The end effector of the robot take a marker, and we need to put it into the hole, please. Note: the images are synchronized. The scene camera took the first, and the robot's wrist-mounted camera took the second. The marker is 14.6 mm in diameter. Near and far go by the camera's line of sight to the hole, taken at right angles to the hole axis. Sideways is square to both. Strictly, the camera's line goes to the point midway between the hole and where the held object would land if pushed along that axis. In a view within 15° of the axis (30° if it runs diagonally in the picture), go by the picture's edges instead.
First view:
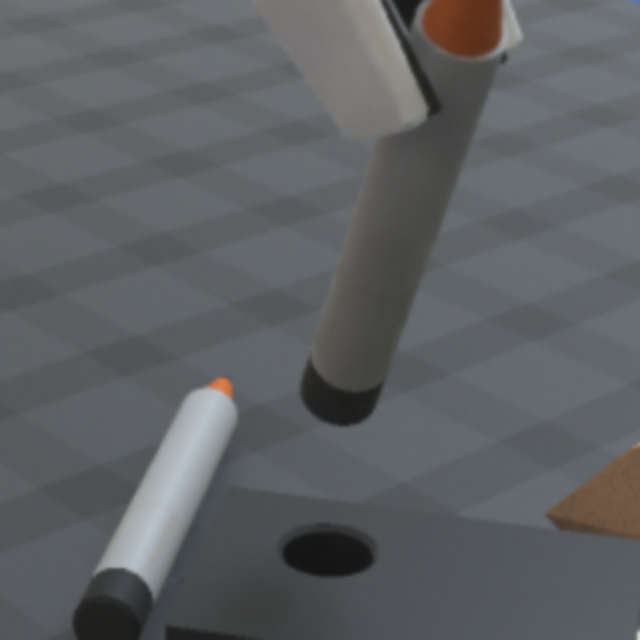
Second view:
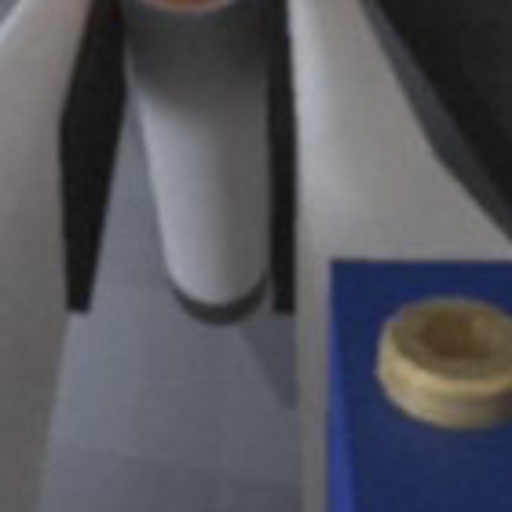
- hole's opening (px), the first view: [327, 549]
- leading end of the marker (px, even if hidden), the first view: [337, 395]
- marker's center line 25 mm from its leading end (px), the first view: [365, 314]
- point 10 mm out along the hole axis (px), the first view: [330, 500]
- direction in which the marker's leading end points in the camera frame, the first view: [-0.19, 0.70, 0.69]
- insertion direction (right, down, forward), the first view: [-0.05, 0.96, 0.28]
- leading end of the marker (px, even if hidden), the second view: [219, 279]
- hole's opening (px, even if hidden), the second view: [302, 231]
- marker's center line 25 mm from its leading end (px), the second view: [214, 220]
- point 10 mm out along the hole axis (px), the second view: [287, 237]
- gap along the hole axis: 27.4 mm
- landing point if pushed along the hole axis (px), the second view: [269, 258]
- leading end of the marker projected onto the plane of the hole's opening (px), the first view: [330, 528]
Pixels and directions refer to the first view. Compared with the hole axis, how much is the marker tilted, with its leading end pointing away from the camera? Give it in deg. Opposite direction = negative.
28.1
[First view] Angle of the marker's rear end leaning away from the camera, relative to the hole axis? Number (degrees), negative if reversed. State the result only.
-28.1
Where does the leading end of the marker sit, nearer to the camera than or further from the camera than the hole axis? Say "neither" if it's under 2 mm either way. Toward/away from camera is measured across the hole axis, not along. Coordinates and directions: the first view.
further
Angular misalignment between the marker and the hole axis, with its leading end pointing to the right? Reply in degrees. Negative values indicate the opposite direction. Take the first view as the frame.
-9.2
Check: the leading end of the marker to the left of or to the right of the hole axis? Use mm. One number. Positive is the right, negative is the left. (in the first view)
0.3
